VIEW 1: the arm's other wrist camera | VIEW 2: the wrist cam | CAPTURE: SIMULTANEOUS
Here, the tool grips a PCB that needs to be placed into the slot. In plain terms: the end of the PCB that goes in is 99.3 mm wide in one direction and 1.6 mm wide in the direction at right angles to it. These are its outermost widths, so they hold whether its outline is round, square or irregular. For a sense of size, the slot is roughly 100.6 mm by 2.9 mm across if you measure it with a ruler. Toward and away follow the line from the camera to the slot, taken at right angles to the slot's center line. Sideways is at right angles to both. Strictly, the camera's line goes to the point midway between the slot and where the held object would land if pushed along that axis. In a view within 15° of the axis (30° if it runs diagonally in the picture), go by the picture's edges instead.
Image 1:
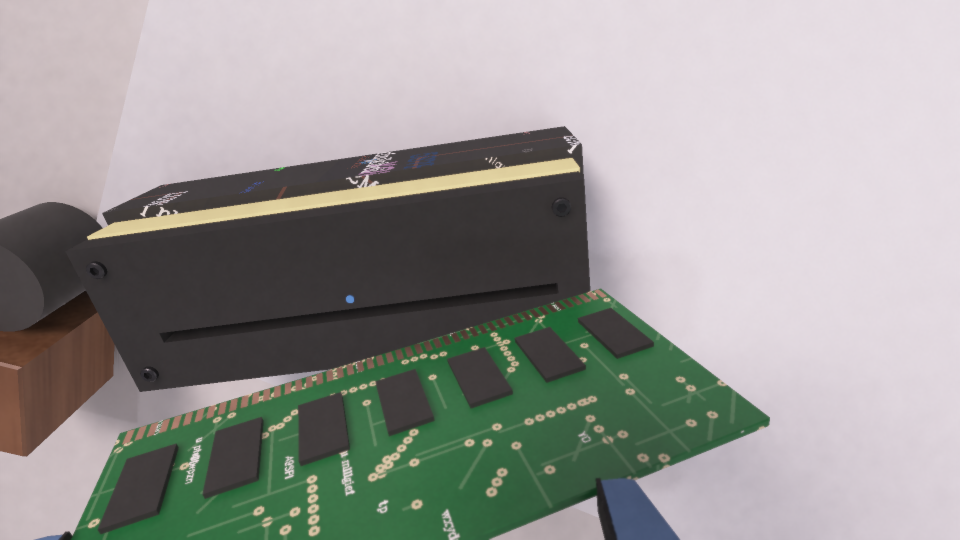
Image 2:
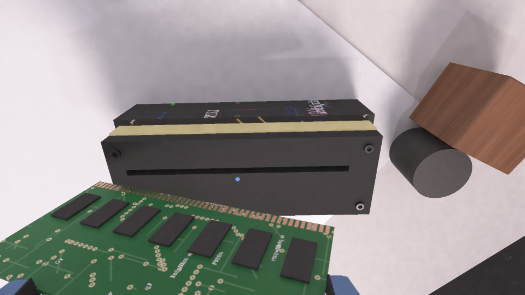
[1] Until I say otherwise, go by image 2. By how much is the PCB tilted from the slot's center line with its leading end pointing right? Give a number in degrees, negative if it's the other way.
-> 18.0
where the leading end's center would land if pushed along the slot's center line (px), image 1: (401, 304)
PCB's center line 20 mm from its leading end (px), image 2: (169, 237)
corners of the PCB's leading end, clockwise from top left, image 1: (135, 427), (590, 291), (590, 297), (139, 434)
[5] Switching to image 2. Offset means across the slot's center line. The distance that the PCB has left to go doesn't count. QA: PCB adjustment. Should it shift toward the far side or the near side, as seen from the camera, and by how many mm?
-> Near side, 4 mm
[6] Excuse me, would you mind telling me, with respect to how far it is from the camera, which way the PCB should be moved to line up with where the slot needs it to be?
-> Nearer the camera
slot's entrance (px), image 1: (354, 313)
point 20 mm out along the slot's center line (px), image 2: (232, 196)
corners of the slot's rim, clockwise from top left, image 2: (128, 170), (346, 165), (345, 171), (130, 175)
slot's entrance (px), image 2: (237, 170)
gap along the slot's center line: 22 mm
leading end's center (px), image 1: (387, 355)
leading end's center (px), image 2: (200, 202)
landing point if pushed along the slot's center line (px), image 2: (210, 173)
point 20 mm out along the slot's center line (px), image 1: (333, 361)
